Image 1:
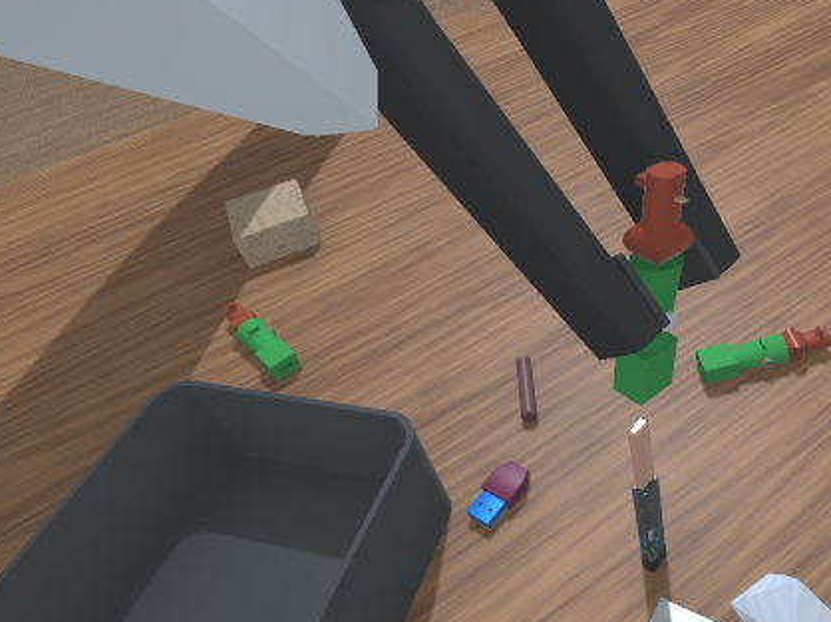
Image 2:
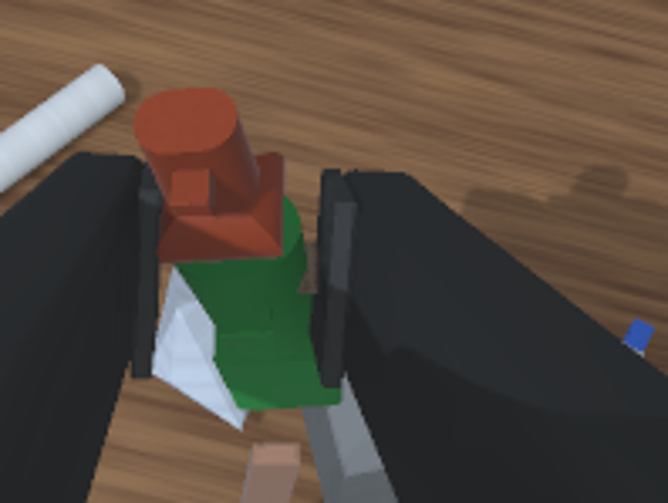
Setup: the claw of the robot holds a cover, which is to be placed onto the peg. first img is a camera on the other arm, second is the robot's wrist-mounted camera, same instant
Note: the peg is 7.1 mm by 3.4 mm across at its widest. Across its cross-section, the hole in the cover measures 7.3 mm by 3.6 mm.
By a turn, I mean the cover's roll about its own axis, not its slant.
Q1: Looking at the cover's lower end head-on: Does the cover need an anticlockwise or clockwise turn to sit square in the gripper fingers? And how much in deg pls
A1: 0 degrees
